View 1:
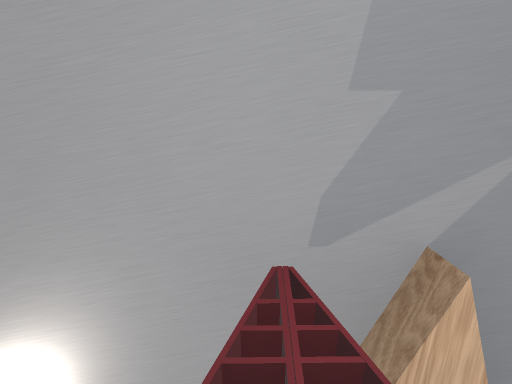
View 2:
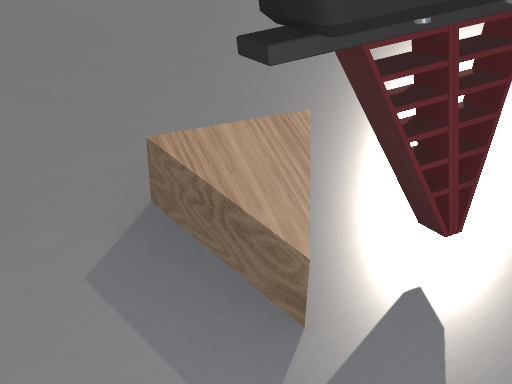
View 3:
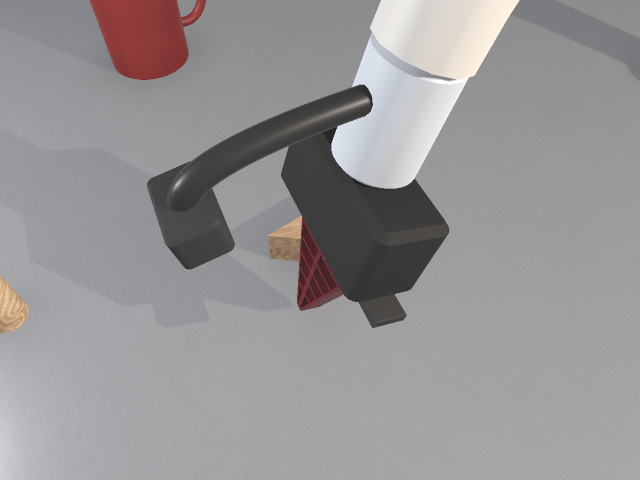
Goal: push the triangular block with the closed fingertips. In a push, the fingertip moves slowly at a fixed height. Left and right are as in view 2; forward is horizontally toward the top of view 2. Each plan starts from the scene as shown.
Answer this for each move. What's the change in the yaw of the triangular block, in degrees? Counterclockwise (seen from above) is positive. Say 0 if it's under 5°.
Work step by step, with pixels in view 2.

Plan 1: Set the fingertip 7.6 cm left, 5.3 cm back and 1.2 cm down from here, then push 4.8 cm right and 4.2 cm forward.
Center of mass: (252, 195)
Path: (219, 363) to (361, 271)
Looking along the push, its line passes 4.7 cm right of the center of mass.
Pushing on the right turns it counterclockwise.
Answer: 50

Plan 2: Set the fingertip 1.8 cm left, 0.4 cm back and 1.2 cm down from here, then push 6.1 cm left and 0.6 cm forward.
Center of mass: (252, 195)
Path: (386, 260) to (216, 247)
Looking along the push, its line passes 1.8 cm left of the center of mass.
Pushing on the left turns it clockwise.
Answer: -60

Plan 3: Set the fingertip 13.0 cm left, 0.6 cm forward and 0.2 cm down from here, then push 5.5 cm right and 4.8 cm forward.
Center of mass: (252, 195)
Path: (75, 215) to (230, 142)
Looking along the push, its line passes 3.3 cm left of the center of mass.
Pushing on the left turns it clockwise.
Answer: -52
